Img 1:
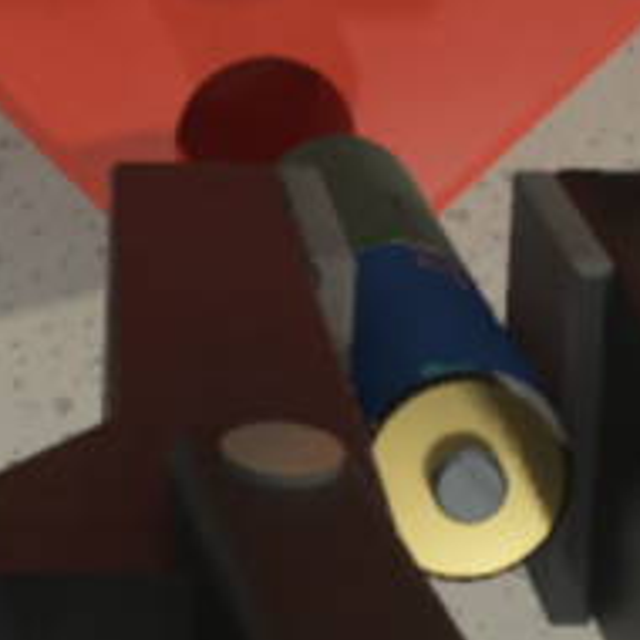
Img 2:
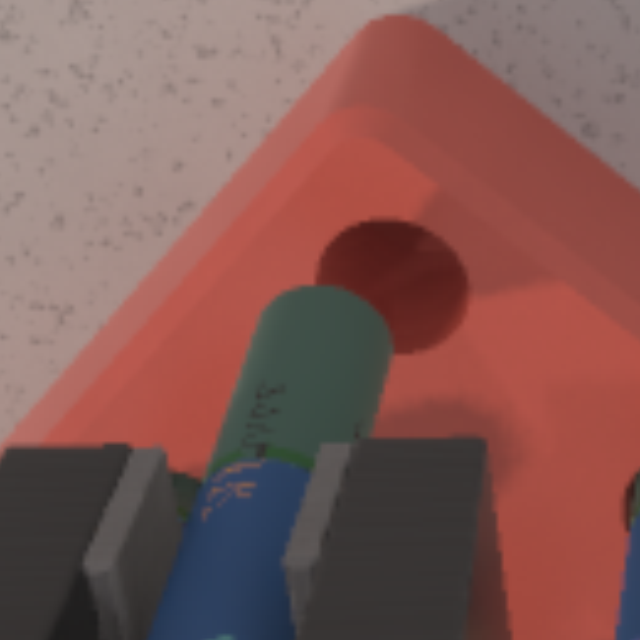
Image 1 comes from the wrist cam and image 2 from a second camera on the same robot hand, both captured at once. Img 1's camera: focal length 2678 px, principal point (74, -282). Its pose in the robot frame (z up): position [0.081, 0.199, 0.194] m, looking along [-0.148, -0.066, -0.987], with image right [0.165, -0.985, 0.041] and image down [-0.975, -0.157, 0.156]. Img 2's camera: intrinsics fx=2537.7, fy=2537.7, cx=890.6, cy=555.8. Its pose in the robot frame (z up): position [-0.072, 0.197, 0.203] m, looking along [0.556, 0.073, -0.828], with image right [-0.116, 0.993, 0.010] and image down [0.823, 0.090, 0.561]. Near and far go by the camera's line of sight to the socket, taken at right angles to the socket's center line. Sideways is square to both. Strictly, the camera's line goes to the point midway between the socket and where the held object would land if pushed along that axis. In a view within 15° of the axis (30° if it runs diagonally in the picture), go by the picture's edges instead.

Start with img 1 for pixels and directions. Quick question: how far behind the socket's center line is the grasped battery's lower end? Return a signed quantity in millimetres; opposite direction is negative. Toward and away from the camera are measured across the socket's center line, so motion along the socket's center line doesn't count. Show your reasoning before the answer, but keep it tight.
Img 1: tip at (338, 213), socket at (265, 144)
Img 2: tip at (325, 340), socket at (393, 287)
Let g be the gap along the axis, d the offset away from img 1's camera, and s the offset to the right in img 1
s ≈ 2.8 mm
In img 1 it looks 5.6 mm out along the axis: 0.33 g + 0.94 d - 0.02 s = 5.6
In img 2 it looks 5.5 mm out along the axis: 0.5 g - 0.61 d + 0.62 s = 5.5
Solving: g = 10.4 mm, d = 2.4 mm
Answer: 2.4

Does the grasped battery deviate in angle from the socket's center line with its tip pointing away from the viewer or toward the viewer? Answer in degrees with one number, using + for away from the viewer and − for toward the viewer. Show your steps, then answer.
If it were straight, the grasped battery would be seen about 21° from end-on
It's seen about 18° from end-on
Its back end leans 21 - 18 = 3° toward the viewer, so its tip points away from the viewer
Answer: 3

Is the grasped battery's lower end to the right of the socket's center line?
Yes
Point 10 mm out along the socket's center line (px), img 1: (283, 193)
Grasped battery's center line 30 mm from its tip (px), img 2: (253, 578)
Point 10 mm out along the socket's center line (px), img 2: (373, 348)
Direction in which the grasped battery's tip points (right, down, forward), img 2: [-0.01, -0.61, 0.80]
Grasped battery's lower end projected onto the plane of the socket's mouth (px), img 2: (347, 276)
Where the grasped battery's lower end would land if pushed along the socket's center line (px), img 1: (316, 161)
